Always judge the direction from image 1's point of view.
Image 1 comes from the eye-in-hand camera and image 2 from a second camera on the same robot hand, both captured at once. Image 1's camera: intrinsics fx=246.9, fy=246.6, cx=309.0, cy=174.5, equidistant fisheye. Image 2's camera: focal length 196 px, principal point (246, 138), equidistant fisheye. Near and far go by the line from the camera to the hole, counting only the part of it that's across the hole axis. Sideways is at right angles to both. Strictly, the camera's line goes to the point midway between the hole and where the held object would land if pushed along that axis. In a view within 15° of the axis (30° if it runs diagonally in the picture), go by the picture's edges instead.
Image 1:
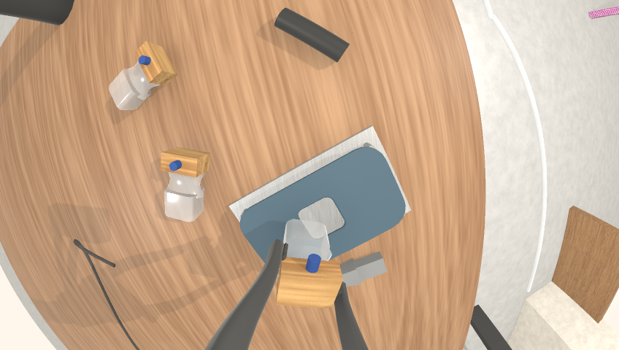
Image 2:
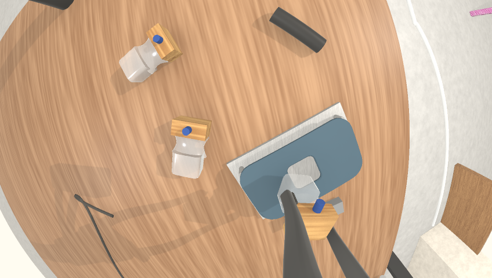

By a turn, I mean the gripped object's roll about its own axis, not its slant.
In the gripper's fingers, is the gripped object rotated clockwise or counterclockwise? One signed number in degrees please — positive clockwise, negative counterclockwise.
-29
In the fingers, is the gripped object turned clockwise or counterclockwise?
Counterclockwise
